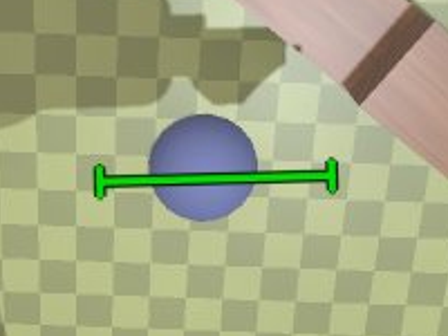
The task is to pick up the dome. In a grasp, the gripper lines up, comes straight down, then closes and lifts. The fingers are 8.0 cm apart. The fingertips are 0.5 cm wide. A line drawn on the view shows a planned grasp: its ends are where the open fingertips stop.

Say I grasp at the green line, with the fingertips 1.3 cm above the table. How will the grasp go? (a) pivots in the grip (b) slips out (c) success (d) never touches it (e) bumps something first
b
